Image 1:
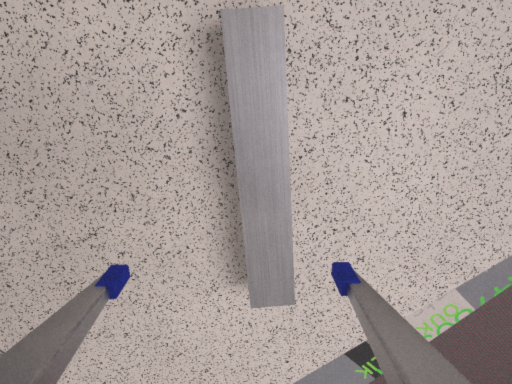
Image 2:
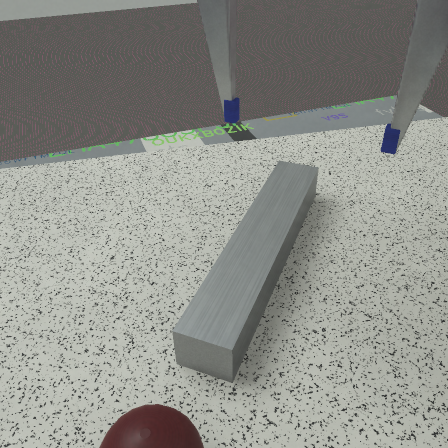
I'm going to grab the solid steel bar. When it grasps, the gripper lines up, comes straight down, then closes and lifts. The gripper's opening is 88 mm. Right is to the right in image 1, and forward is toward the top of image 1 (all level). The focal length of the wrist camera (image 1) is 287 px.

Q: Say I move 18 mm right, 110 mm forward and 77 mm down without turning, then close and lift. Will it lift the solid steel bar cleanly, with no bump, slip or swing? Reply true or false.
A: false

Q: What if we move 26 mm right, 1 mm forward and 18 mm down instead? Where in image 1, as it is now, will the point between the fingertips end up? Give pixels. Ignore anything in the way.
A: [286, 246]

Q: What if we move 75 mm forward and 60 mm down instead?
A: [233, 89]

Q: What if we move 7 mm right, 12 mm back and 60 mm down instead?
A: [247, 231]

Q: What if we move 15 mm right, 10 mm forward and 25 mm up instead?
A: [269, 286]

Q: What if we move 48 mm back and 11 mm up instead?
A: [233, 373]

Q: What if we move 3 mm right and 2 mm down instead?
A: [237, 267]

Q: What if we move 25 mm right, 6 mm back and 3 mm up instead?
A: [289, 285]
